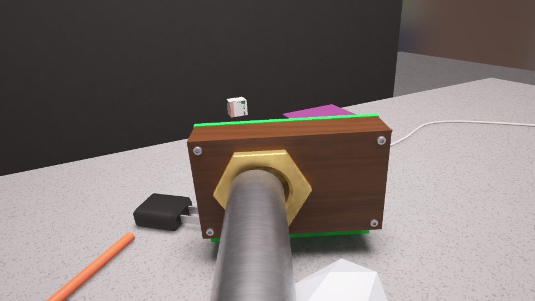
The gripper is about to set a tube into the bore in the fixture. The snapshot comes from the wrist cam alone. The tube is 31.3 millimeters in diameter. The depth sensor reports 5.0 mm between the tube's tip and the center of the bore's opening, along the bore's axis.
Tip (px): (256, 194)
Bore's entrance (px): (262, 193)
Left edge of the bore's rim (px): (235, 193)
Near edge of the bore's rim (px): (262, 169)
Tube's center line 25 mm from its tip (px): (255, 221)
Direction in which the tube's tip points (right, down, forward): [-0.02, -0.41, 0.91]
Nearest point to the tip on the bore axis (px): (262, 198)
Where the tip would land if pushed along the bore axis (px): (256, 190)
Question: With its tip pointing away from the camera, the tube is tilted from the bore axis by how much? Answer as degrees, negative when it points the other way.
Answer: 0.0
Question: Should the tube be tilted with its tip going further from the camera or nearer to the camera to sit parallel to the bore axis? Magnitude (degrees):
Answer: 0.0°
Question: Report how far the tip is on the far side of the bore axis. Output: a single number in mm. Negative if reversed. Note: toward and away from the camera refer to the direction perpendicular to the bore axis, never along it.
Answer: -2.4
